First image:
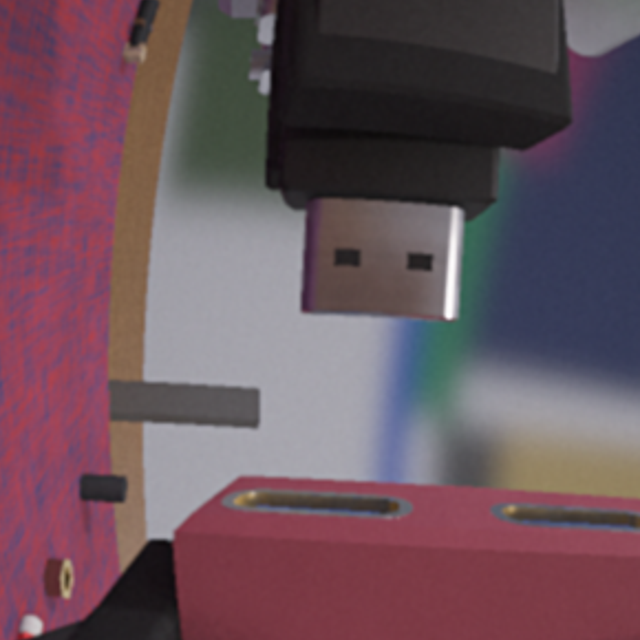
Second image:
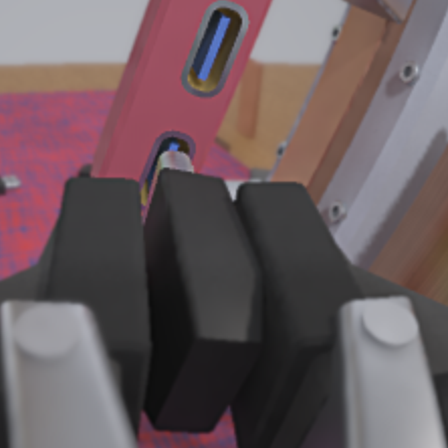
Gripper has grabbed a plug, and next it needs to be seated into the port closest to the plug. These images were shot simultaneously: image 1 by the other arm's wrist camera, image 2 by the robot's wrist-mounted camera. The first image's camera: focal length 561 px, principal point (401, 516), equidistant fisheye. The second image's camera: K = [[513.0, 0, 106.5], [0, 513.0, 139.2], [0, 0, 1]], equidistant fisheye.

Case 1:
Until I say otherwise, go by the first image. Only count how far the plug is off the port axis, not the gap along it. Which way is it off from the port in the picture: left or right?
Right

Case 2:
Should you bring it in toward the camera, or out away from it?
In toward the camera

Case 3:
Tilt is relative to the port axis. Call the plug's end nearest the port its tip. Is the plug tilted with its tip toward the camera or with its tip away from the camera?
It's tilted 2° with its tip away from the camera.

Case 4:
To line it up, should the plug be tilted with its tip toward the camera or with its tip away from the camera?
Tilt it 2° with its tip toward the camera.

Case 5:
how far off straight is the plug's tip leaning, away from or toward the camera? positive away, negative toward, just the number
+2°
